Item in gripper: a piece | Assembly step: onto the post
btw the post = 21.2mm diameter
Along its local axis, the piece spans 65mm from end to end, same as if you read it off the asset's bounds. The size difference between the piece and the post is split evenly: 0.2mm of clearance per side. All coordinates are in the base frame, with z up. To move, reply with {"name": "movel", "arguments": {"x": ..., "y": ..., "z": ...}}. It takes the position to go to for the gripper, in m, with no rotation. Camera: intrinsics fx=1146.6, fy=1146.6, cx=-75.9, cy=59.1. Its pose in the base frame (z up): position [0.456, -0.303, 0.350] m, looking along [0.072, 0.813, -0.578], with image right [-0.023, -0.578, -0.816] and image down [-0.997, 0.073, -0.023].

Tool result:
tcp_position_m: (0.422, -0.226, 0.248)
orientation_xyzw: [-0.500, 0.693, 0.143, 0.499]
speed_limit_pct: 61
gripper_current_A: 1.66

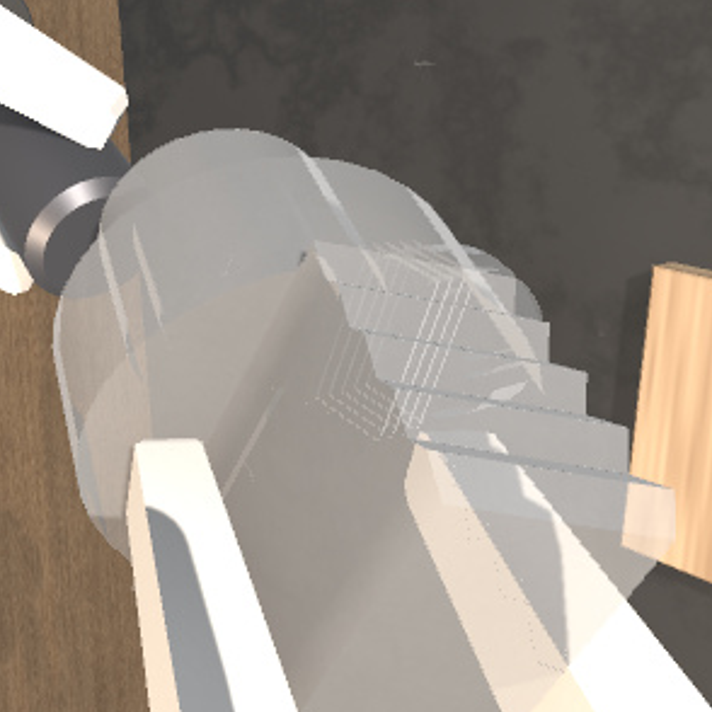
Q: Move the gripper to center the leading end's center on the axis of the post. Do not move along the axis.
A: {"name": "movel", "arguments": {"x": 0.413, "y": -0.218, "z": 0.255}}
